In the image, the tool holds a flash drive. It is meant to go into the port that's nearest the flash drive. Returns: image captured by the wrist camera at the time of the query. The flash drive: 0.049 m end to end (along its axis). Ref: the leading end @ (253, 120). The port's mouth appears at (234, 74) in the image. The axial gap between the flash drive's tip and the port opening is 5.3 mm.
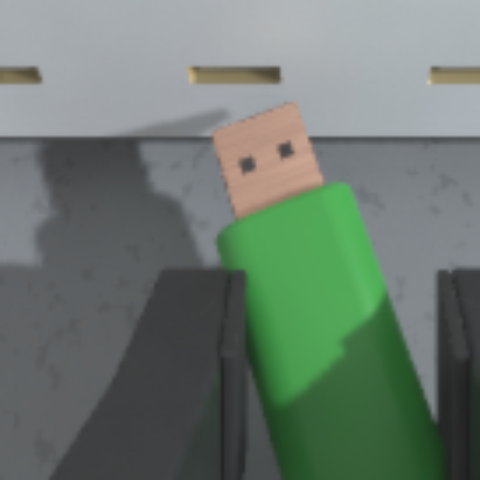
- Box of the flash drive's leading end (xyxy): [210, 99, 295, 141]
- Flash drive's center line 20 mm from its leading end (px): (303, 276)
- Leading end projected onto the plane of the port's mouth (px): (255, 82)
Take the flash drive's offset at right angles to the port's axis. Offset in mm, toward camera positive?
-2.2 mm
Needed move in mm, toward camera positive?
2.2 mm
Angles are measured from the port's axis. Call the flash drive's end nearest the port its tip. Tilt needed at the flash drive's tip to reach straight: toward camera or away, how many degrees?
Away, 5°
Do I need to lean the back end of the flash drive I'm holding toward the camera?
Yes.
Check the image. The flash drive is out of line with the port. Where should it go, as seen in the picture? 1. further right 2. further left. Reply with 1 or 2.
2
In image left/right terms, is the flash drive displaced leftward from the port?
No
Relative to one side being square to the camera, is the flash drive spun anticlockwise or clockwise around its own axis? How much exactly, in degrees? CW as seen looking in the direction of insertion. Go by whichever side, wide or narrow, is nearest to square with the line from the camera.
4 deg clockwise
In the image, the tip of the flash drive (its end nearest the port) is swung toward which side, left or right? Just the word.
left
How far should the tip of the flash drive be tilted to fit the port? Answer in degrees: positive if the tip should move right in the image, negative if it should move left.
+21°
